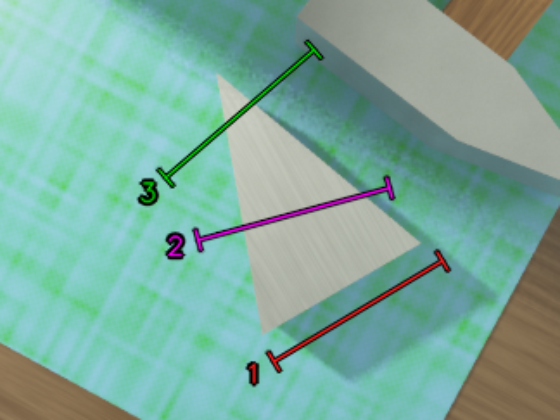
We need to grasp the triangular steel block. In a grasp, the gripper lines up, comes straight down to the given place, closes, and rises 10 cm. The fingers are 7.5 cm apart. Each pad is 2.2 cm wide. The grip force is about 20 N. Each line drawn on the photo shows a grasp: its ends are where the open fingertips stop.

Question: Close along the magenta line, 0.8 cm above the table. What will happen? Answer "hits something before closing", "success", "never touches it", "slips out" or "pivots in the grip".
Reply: success
